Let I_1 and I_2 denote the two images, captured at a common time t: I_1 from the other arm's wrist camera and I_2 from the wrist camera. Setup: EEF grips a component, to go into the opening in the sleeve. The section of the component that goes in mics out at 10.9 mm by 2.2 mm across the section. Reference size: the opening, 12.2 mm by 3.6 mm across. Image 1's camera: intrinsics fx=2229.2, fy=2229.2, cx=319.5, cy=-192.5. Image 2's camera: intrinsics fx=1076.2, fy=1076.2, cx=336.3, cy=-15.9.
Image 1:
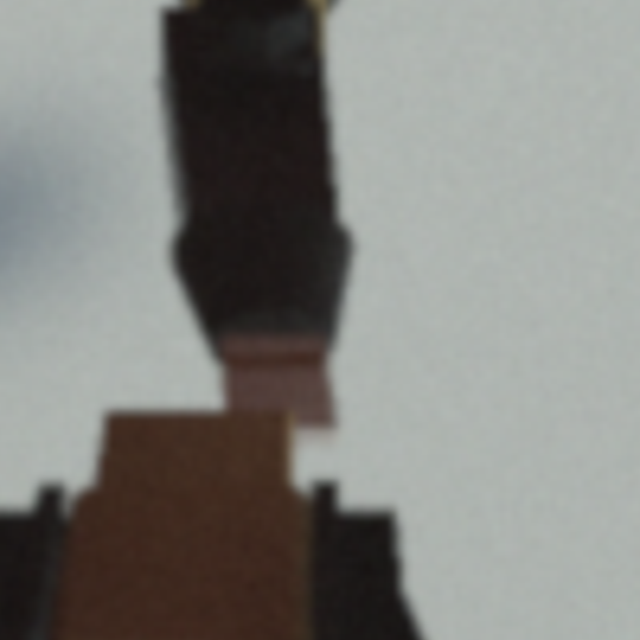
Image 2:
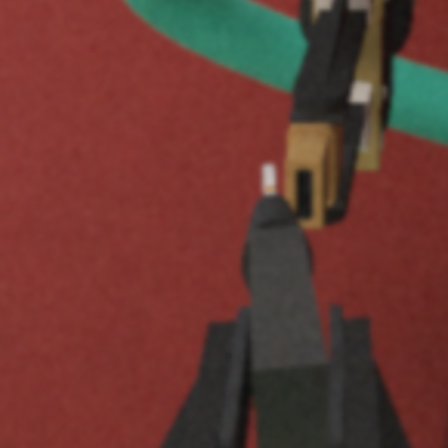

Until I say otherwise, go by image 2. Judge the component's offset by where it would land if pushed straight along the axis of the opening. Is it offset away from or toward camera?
Toward
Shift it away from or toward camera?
Away
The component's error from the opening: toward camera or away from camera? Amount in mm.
Toward camera, 5.5 mm.
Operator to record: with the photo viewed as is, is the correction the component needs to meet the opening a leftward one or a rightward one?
Rightward
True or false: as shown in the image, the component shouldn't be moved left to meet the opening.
True
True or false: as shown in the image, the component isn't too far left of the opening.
False
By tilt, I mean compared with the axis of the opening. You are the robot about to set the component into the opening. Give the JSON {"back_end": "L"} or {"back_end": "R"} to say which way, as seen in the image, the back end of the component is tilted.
{"back_end": "R"}
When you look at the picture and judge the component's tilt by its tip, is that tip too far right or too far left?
The tip is too far left.
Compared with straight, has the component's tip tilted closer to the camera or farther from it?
Closer to the camera.
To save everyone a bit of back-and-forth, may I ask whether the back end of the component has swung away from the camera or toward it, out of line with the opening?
Away
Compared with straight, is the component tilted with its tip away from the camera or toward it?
It's tilted with its tip toward the camera.
